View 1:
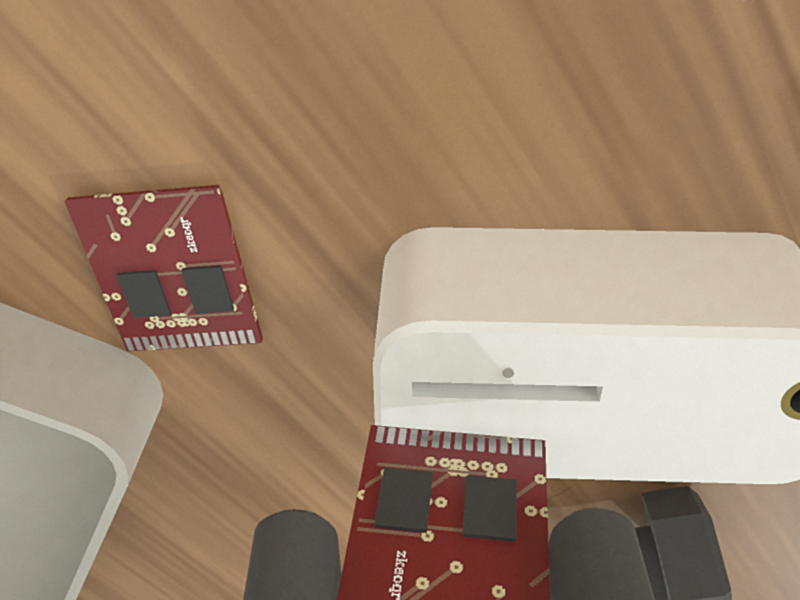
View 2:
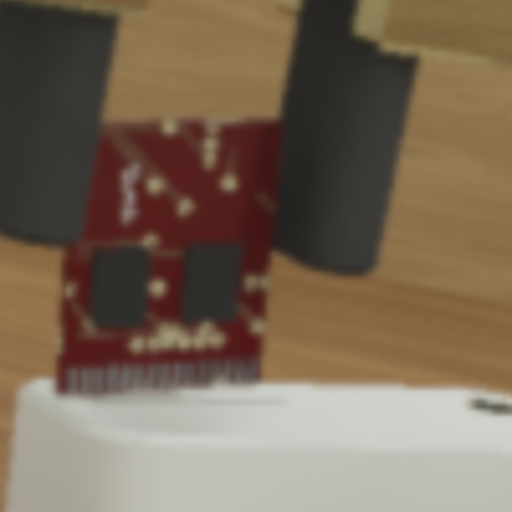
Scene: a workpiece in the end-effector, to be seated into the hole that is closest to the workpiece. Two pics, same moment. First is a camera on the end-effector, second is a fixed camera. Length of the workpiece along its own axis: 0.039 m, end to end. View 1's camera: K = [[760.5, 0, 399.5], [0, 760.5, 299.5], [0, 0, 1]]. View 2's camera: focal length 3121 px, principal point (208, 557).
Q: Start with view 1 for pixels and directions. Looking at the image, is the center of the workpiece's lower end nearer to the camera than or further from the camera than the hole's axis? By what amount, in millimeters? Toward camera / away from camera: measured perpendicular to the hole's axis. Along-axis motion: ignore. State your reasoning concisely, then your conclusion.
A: View 1: leading end at (457, 434), hole at (506, 391)
View 2: leading end at (158, 389), hole at (185, 400)
Let g be the gap along the axis, d the offset away from view 1's camera, and s the offset to the right in view 1
s ≈ -9.2 mm
In view 1 it looks 6.8 mm out along the axis: 0.68 g + 0.73 d + 0.04 s = 6.8
In view 2 it looks 1.0 mm out along the axis: 0.98 g - 0.16 d + 0.1 s = 1.0
Solving: g = 3.1 mm, d = 6.9 mm
Answer: further, 6.9 mm
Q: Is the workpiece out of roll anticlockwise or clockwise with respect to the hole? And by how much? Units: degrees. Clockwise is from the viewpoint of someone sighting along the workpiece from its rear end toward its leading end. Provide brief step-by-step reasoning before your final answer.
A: Across its leading end, its midline runs from (371, 426) to (545, 442)
Matched to the hole, that would run from (371, 426) to (545, 442)
So it's rolled about 0°
Answer: 0°
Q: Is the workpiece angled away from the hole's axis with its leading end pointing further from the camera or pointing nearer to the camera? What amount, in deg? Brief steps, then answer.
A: If it were straight, the workpiece would be seen about 46° from end-on
It's seen about 50° from end-on
Its rear end leans 50 - 46 = 4° further from the camera, so its leading end points nearer to the camera
Answer: nearer, 4°
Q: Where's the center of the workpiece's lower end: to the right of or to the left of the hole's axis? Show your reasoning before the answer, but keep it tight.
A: Leading end at (457, 434), hole at (506, 391)
Gap along the axis ≈ 3.1 mm
Pushed straight in, it lands at (456, 422)
Its miss has a component of 51.3 px to the left
Scale that way ≈ 5.58 px/mm
Offset = 51.3 / 5.58 = 9.2 mm
Answer: left
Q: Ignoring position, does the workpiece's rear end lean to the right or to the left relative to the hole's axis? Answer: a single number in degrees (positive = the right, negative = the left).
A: -5
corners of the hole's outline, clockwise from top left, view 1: (411, 381), (603, 386), (599, 401), (411, 397)
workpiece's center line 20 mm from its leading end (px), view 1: (448, 531)
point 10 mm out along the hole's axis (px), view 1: (510, 433)
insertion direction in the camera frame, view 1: [0.04, -0.59, 0.81]
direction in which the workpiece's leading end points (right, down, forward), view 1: [0.12, -0.64, 0.76]
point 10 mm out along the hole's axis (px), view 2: (193, 332)
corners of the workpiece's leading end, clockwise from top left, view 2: (54, 394), (254, 382), (259, 385), (58, 397)
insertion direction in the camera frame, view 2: [-0.12, 0.96, 0.24]
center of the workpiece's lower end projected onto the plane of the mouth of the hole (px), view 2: (155, 411)
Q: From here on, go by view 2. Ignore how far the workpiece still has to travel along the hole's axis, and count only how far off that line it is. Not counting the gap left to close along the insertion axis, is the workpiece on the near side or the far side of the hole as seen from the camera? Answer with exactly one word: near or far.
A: near
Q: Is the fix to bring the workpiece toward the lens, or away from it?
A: Away from the lens, 10.7 mm.
